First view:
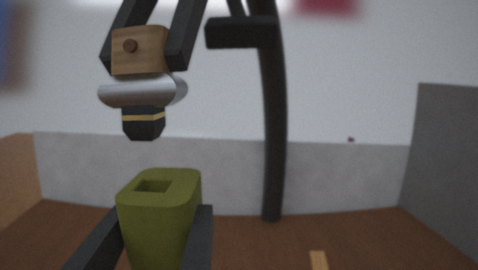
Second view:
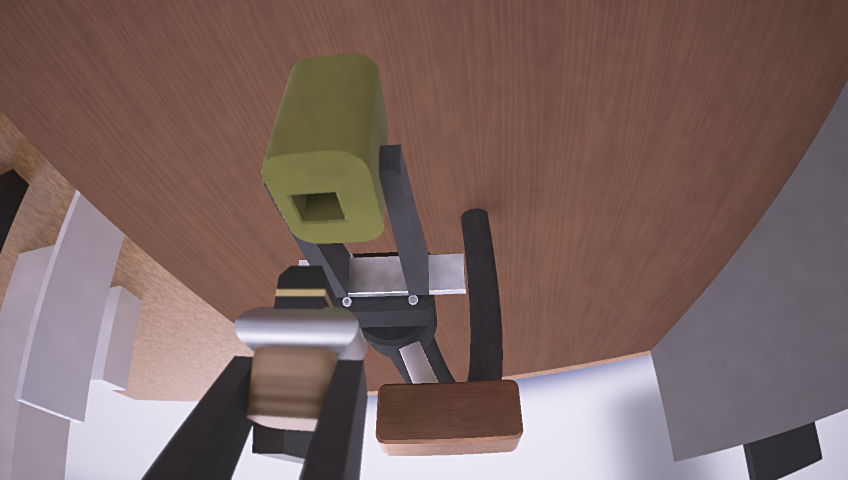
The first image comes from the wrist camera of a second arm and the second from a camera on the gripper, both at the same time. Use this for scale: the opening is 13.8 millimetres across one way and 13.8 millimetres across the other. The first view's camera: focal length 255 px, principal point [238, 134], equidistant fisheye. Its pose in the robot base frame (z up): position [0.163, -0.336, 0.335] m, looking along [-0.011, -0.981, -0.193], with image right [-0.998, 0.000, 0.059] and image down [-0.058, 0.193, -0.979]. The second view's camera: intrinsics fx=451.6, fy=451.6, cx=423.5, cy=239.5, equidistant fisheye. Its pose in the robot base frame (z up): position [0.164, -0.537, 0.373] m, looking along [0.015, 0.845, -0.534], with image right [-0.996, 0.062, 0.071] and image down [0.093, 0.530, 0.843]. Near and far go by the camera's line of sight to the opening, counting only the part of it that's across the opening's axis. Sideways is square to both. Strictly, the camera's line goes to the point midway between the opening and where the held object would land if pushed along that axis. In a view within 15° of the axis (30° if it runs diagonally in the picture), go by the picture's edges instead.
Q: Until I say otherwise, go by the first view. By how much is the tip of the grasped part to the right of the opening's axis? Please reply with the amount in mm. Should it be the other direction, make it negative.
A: -1
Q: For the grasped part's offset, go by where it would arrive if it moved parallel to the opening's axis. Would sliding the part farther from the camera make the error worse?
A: No
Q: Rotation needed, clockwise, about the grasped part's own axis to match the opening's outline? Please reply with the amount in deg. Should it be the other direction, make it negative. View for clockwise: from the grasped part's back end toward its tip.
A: -3
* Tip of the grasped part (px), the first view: [145, 138]
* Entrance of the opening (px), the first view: [153, 184]
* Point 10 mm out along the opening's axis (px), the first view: [151, 162]
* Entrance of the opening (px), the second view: [318, 209]
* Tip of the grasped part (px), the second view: [309, 273]
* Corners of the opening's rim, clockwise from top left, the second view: [289, 196], [335, 193], [345, 221], [302, 223]
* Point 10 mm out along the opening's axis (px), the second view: [314, 237]
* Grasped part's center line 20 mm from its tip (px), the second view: [302, 340]
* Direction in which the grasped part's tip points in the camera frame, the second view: [-0.01, -0.85, 0.53]
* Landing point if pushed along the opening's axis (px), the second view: [318, 213]
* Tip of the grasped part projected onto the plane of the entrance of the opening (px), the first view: [150, 186]
